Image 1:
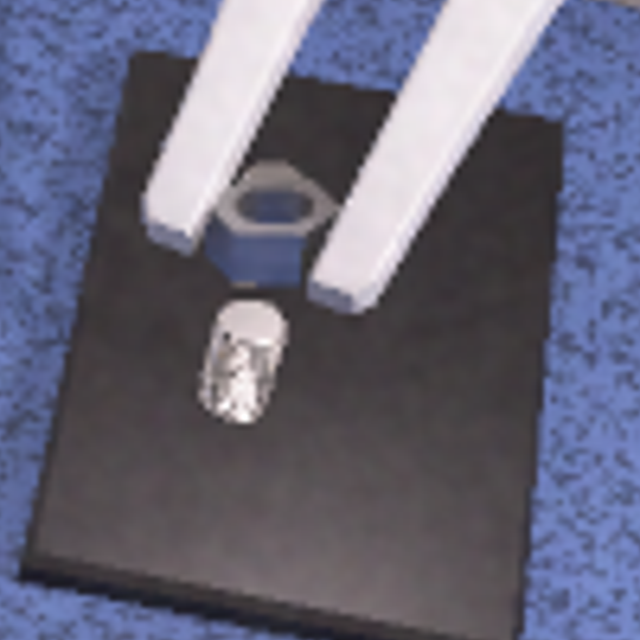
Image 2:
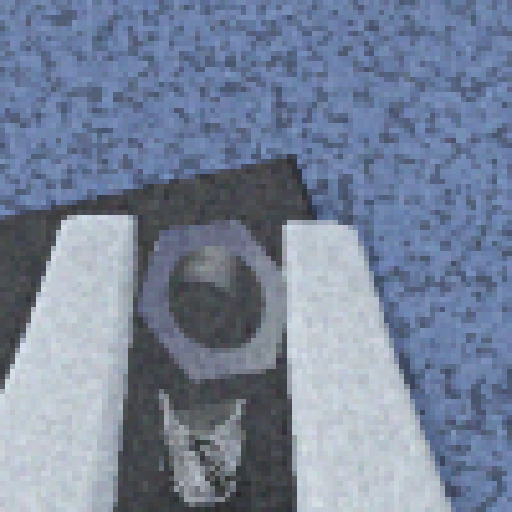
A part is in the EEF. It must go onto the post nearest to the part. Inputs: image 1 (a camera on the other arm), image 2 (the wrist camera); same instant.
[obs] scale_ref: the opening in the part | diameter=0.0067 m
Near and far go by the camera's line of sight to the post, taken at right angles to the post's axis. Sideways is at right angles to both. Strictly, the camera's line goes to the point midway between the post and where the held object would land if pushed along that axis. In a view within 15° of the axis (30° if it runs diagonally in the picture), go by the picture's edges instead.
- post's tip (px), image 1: [252, 320]
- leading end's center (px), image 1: [271, 258]
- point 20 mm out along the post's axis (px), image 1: [297, 145]
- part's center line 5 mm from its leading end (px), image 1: [273, 207]
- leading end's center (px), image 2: [199, 329]
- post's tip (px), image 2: [202, 391]
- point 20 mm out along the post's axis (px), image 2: [204, 214]
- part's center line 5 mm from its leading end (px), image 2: [215, 298]
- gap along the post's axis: 7.4 mm
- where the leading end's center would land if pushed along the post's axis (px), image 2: [199, 391]
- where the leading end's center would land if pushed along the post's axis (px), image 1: [254, 321]

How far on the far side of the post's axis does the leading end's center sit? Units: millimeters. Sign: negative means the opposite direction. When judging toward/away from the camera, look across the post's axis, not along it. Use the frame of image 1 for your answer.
0.0

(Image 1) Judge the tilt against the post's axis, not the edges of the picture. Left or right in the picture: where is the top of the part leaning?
Left
